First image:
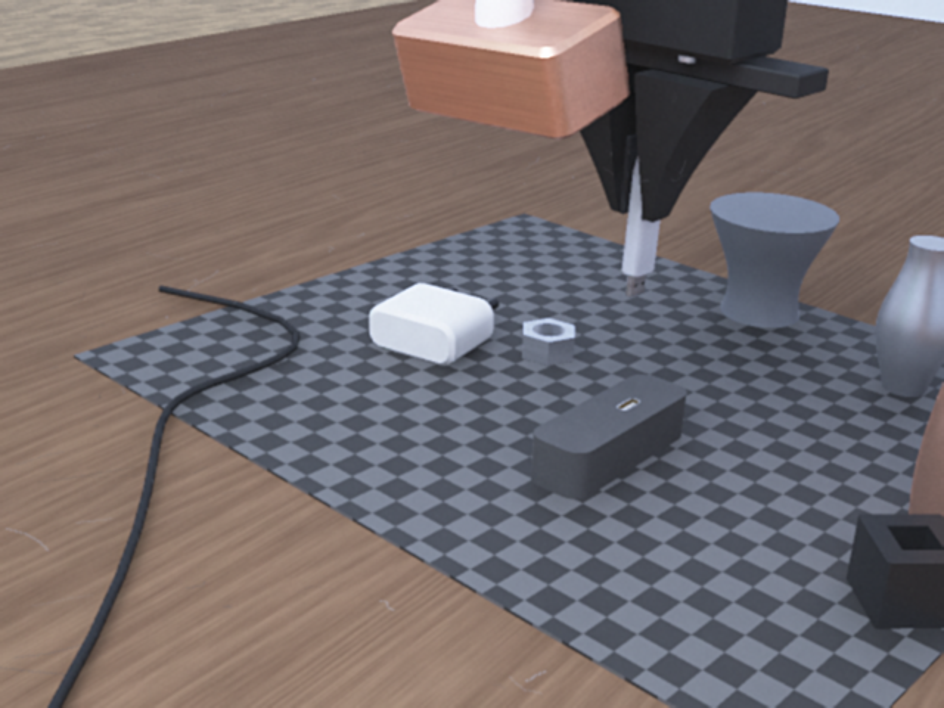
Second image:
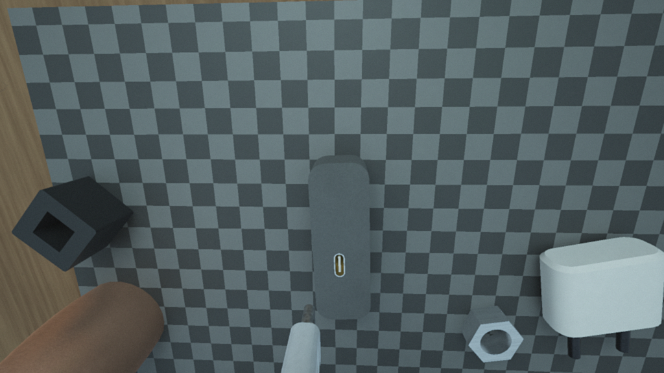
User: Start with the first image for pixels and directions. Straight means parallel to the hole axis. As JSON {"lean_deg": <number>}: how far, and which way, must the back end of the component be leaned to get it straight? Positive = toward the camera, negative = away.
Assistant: {"lean_deg": 1.9}
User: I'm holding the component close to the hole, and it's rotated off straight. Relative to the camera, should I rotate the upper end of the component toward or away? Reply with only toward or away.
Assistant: toward
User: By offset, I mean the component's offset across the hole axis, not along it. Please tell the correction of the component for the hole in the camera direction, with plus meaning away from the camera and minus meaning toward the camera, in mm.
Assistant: +12.5 mm
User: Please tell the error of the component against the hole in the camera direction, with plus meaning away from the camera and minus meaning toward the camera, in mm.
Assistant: -12.5 mm
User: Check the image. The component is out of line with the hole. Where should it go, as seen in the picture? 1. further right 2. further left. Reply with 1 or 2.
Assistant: 1
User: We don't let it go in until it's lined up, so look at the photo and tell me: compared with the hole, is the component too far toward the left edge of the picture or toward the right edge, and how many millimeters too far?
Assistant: Toward the left edge, 1.4 mm
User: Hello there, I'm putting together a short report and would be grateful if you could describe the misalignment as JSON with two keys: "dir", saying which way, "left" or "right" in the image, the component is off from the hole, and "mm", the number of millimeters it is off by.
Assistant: {"dir": "left", "mm": 1.4}
